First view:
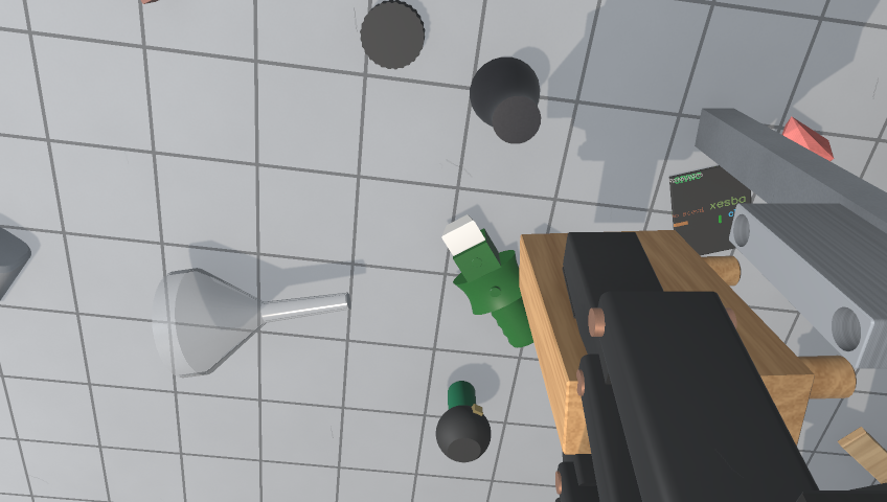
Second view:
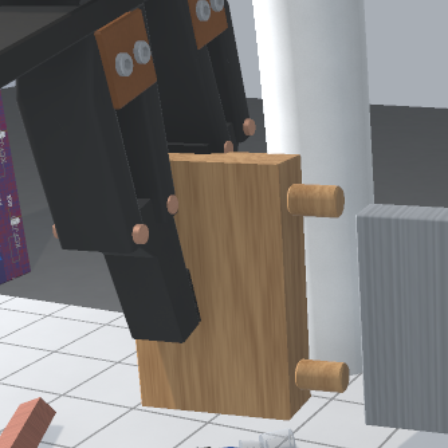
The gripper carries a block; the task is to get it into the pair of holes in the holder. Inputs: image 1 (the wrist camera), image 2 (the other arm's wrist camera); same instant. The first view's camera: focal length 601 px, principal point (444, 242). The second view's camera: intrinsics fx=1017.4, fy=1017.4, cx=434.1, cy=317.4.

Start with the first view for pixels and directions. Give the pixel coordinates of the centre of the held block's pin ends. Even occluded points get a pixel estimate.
(781, 315)
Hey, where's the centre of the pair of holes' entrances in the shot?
(785, 272)
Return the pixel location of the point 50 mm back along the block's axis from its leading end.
(566, 321)
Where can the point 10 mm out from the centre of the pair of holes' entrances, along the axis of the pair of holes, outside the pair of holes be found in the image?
(744, 272)
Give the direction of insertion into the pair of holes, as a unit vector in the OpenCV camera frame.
[1.00, 0.00, 0.00]
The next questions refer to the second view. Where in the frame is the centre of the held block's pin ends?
(343, 292)
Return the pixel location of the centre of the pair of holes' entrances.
(367, 316)
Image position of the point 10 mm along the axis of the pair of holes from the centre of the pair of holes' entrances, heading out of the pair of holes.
(332, 313)
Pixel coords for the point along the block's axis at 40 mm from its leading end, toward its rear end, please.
(201, 282)
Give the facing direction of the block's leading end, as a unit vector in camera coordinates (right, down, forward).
[0.97, 0.07, -0.22]
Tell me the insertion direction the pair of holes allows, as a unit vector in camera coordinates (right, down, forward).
[0.97, 0.08, -0.25]
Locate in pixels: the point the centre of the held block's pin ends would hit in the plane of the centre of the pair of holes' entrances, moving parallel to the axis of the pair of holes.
(357, 293)
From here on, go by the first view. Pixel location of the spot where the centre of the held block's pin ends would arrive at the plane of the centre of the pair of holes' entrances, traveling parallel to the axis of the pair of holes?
(798, 315)
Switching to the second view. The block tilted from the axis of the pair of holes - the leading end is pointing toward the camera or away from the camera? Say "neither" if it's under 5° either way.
neither
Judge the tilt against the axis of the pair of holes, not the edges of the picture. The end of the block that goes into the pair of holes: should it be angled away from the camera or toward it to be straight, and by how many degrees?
Toward the camera, 2°
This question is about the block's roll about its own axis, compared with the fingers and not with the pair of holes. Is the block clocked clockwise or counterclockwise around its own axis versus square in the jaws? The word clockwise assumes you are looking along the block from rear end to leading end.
Counterclockwise
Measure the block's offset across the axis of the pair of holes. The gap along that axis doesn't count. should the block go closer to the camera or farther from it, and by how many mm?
farther from the camera, 9 mm
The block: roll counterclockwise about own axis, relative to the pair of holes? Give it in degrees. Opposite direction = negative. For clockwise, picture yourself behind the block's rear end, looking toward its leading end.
+3
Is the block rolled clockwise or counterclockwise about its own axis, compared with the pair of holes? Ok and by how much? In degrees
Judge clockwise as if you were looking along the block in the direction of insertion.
Counterclockwise, 3°
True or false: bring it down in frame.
True
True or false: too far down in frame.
False
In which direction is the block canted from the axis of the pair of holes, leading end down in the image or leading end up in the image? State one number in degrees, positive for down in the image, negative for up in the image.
-1
